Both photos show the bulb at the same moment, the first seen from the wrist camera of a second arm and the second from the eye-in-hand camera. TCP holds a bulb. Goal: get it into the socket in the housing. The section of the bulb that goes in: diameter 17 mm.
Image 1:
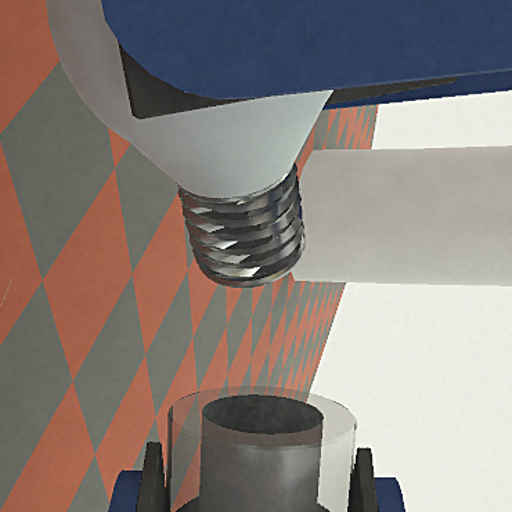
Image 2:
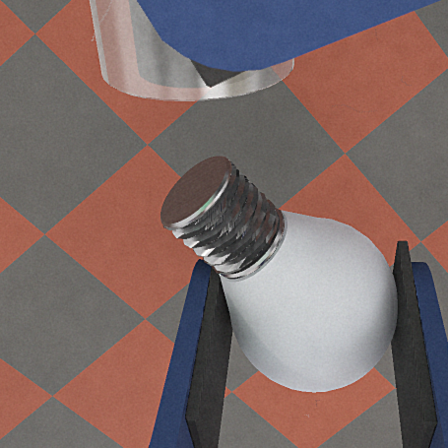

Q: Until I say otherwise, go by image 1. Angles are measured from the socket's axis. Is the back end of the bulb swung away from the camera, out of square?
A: No

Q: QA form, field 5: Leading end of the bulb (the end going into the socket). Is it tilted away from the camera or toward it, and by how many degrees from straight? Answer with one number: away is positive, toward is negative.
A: 35°

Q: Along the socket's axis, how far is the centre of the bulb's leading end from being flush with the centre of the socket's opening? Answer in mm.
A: 24.0 mm

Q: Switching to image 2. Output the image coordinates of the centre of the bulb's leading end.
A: (193, 188)

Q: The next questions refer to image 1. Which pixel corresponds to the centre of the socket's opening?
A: (262, 412)

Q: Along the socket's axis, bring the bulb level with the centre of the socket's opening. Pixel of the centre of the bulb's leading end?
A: (243, 403)

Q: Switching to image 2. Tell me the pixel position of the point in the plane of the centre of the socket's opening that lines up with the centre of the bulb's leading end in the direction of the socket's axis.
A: (180, 59)

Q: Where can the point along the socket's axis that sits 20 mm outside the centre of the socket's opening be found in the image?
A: (209, 178)

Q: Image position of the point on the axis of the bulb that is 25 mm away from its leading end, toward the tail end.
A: (276, 267)

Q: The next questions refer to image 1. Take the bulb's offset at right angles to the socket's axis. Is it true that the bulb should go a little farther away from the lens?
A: No

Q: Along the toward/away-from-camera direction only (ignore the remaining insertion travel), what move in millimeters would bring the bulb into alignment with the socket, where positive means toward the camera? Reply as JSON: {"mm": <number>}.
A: {"mm": 3.9}

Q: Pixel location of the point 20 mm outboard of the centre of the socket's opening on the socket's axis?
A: (269, 283)

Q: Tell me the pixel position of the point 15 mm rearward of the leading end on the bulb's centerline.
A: (235, 169)

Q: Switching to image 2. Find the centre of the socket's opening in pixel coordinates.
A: (200, 66)

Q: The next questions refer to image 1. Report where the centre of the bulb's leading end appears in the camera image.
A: (250, 251)

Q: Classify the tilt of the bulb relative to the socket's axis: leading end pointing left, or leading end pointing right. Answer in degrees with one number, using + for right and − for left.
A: 10

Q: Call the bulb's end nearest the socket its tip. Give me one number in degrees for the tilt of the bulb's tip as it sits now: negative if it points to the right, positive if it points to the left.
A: -10°

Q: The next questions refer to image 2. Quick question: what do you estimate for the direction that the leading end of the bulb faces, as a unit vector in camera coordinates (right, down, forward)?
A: [-0.58, -0.66, -0.48]
